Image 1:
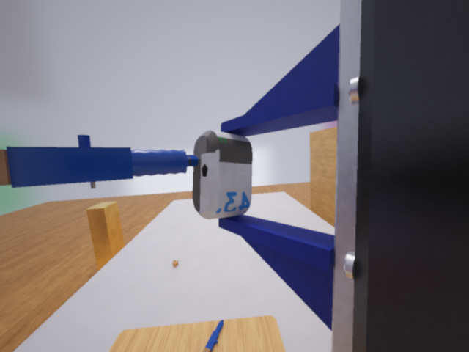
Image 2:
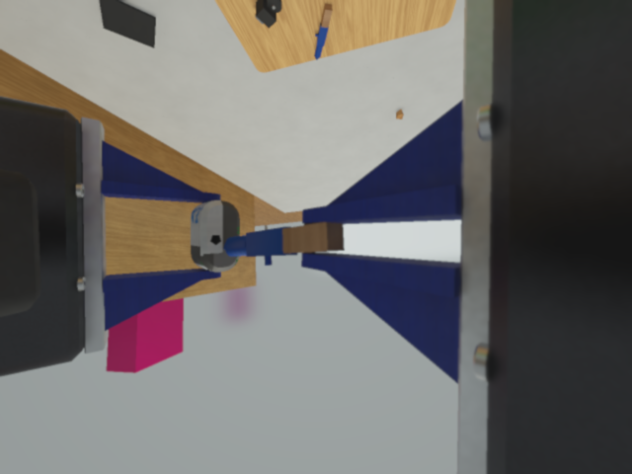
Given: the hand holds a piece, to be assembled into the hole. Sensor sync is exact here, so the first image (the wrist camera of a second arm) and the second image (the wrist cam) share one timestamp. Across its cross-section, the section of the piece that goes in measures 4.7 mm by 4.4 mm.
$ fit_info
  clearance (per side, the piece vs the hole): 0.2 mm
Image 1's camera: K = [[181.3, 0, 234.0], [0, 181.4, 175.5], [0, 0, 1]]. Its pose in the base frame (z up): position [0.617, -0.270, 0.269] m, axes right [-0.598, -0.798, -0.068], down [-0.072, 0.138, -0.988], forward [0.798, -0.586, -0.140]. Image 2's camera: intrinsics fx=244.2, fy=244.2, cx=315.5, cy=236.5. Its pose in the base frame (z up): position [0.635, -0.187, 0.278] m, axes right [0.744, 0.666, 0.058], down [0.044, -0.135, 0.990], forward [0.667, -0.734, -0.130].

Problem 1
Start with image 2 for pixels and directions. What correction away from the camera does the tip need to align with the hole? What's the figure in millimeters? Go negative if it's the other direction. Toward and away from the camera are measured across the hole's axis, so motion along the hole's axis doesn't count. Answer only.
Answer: -5

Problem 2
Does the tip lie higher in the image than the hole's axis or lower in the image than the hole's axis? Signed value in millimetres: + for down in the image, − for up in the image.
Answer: 3

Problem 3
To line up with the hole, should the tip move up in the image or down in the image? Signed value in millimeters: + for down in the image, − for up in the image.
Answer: -3

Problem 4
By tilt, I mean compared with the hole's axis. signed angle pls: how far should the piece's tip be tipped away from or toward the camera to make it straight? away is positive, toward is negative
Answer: +4°

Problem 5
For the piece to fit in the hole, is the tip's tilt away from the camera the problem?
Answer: No

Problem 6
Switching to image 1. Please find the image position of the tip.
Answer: [197, 161]

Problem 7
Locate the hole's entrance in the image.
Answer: [204, 170]

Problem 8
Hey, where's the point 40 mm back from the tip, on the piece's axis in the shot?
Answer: [52, 166]

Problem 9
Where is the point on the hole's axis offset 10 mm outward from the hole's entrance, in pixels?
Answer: [177, 169]

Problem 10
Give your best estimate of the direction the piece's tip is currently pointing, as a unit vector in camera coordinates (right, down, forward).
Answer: [0.84, -0.07, 0.53]

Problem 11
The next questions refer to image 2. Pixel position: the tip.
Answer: [226, 247]

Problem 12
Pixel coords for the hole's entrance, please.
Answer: [215, 239]

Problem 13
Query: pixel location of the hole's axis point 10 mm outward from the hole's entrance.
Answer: [224, 240]

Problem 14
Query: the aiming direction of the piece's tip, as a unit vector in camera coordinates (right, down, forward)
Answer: [-0.72, 0.07, 0.69]

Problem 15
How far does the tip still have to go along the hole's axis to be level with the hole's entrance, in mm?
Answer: 1 mm

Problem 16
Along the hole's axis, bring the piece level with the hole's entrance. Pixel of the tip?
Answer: [225, 247]

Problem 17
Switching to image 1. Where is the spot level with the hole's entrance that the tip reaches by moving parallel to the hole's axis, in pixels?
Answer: [199, 161]

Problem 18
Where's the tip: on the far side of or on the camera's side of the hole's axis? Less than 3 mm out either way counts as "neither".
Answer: far side
